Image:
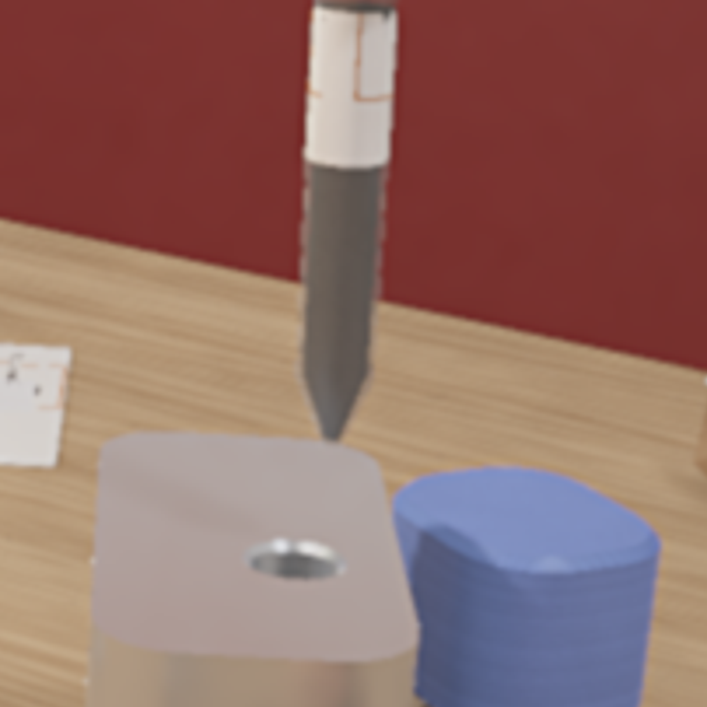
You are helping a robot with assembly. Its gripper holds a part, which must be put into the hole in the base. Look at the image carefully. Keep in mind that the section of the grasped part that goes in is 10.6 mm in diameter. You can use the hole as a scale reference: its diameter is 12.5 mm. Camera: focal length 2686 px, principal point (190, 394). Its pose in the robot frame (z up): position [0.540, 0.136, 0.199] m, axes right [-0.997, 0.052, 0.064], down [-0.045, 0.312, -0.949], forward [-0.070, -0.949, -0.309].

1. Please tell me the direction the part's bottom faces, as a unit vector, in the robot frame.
[-0.03, 0.02, -1.00]

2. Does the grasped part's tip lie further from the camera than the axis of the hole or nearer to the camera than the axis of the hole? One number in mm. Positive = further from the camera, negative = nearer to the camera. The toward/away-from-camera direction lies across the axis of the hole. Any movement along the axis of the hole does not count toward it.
-1.0

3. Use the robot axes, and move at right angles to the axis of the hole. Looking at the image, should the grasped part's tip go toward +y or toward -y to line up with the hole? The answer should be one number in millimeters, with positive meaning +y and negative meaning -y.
-1.4

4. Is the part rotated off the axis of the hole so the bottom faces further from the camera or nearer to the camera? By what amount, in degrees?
nearer, 1 degree

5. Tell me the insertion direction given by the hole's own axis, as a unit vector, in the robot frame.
[0.00, 0.00, -1.00]

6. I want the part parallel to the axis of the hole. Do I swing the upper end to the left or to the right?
right

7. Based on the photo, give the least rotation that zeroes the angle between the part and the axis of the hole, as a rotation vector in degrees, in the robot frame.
[-1, -1, 0]
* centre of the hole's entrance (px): (294, 560)
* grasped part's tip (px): (331, 443)
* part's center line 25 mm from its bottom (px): (341, 266)
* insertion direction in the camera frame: [-0.06, 0.95, 0.31]
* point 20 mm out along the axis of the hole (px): (305, 424)
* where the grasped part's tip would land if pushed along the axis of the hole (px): (320, 565)
